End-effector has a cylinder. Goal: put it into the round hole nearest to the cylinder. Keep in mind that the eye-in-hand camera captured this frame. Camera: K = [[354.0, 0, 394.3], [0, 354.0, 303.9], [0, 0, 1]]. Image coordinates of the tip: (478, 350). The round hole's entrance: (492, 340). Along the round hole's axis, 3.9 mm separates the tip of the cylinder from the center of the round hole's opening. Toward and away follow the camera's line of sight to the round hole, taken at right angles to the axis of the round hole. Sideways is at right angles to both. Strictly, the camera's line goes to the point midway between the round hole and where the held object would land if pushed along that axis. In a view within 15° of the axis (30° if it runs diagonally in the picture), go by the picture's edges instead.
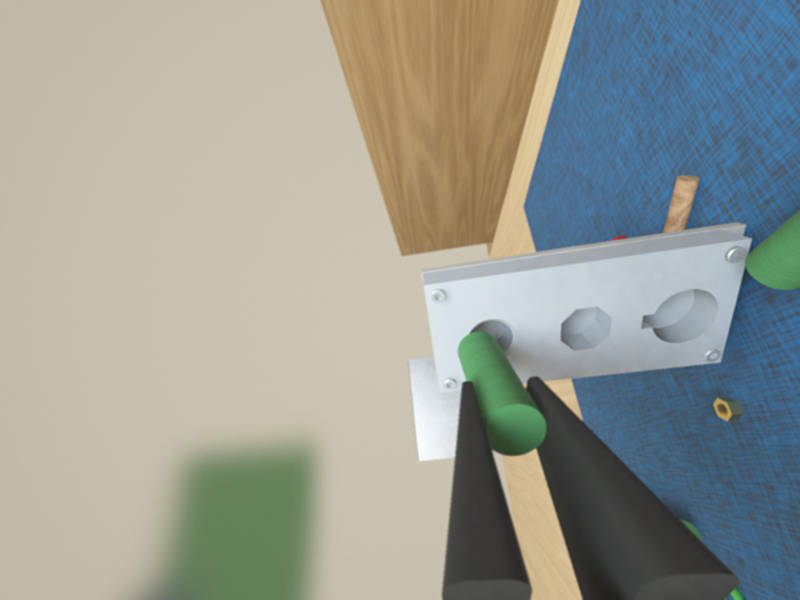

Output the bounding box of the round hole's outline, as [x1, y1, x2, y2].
[470, 322, 513, 358]
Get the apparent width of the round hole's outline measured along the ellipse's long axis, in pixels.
43 px
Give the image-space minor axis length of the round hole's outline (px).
36 px
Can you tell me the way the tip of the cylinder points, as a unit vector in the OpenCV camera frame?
[0.03, -0.30, 0.95]
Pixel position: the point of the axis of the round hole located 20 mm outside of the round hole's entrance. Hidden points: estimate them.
(502, 365)
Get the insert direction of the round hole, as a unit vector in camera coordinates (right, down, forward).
[0.04, -0.43, 0.90]
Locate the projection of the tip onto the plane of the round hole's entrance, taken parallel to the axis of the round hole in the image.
(476, 346)
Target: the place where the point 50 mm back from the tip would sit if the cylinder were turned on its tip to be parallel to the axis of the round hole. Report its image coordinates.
(503, 432)
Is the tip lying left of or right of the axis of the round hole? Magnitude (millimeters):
Left, 7.5 mm
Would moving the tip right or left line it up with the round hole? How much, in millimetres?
Right, 7.5 mm
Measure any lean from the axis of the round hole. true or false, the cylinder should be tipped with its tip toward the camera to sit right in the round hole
true
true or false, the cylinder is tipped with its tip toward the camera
false
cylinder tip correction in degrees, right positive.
4
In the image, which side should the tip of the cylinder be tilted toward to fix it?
Right
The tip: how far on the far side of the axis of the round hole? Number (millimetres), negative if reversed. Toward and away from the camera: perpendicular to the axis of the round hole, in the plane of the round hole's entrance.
+0.3
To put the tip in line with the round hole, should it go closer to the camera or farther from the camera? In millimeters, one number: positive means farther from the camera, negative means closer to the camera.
-0.3
